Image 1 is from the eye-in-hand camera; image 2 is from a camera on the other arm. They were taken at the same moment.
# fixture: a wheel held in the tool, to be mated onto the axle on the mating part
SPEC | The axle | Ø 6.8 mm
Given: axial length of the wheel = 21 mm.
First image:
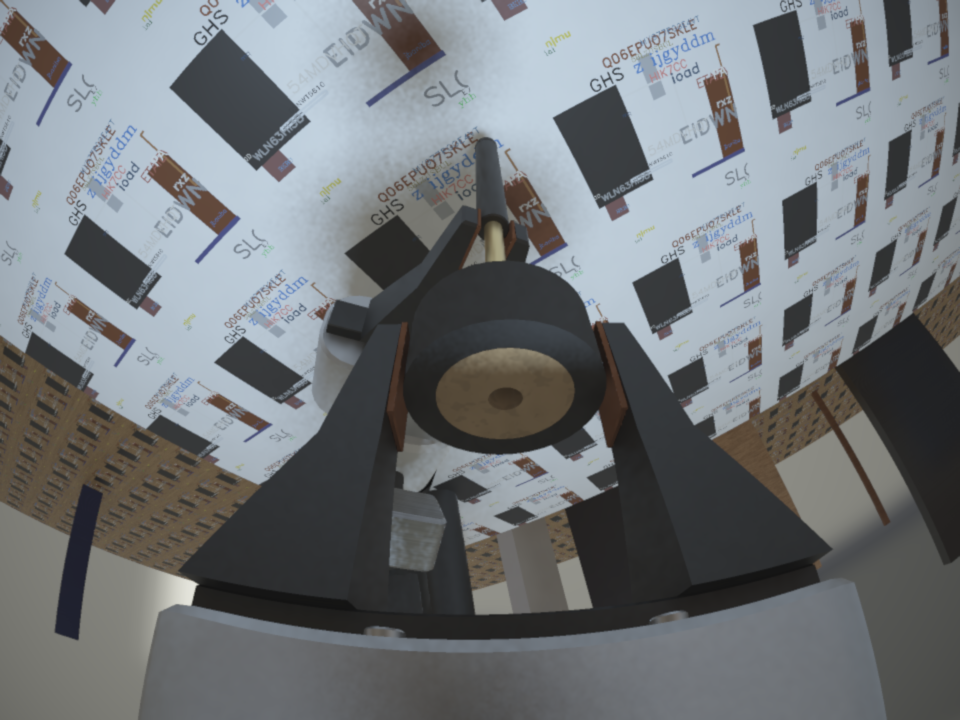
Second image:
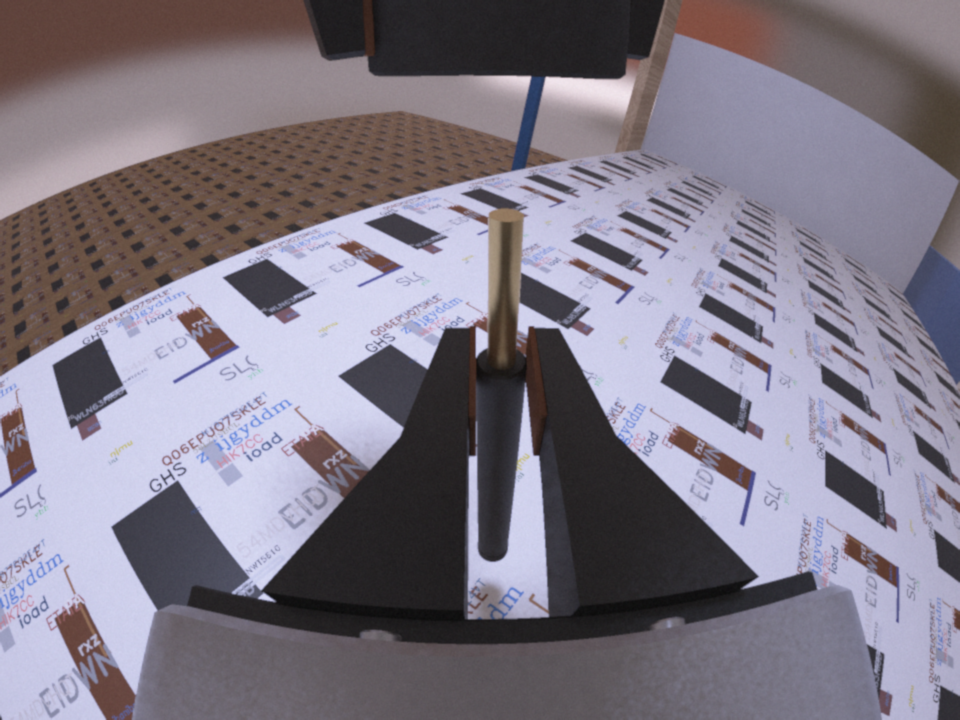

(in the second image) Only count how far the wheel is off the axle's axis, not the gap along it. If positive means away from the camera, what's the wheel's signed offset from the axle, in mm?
+3.6 mm

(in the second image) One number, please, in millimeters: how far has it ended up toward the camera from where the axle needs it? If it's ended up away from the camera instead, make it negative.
-3.6 mm
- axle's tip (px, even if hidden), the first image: (497, 284)
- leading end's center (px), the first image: (501, 334)
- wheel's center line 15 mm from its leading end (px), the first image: (504, 379)
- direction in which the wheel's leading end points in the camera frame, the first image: [-0.01, -0.71, 0.71]
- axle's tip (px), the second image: (506, 215)
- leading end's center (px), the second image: (497, 68)
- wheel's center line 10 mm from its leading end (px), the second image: (497, 14)
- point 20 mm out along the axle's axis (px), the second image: (508, 111)
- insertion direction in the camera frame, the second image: [0.01, 0.75, 0.66]
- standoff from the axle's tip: 27.6 mm
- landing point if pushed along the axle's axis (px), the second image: (495, 208)
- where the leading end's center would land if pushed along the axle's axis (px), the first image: (496, 273)

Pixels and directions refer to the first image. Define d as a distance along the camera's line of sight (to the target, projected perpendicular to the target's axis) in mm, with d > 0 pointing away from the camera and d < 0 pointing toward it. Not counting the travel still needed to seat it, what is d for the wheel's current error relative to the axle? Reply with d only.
-4.1

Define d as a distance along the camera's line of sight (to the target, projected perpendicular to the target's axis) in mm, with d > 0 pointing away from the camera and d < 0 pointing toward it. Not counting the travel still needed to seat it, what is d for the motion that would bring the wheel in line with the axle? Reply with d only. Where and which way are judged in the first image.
4.1
